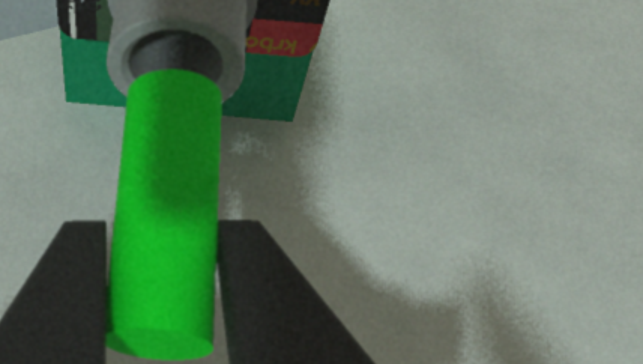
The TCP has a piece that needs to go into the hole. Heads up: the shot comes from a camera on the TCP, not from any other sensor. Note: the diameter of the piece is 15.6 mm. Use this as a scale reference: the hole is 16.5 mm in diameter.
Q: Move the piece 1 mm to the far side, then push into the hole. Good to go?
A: Not yet. Tilt the piece's tail end 8° to the near side, pivoting on its tip. Then make that move, and push it straight in.
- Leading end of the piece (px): (174, 97)
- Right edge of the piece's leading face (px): (221, 101)
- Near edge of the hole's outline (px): (178, 34)
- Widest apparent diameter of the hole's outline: 96 px
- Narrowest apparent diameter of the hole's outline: 67 px
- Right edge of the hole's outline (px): (222, 73)
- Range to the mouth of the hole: 13.0 cm
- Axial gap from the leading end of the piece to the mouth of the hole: 7 mm
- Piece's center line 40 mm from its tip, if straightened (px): (153, 319)
